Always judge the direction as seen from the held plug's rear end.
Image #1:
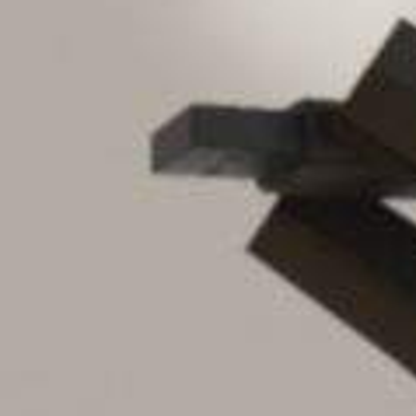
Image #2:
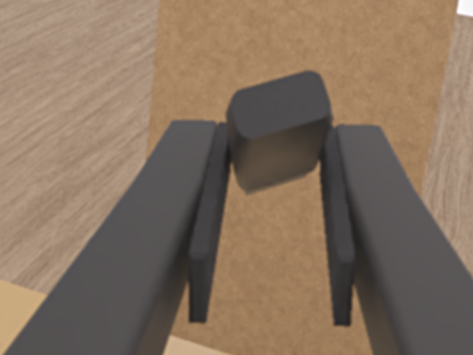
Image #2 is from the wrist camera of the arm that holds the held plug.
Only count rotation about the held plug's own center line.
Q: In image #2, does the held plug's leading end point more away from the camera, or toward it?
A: away
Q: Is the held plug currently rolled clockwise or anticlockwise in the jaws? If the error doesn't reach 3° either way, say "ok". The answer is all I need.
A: anticlockwise
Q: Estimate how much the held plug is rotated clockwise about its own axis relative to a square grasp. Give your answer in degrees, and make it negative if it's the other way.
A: -19
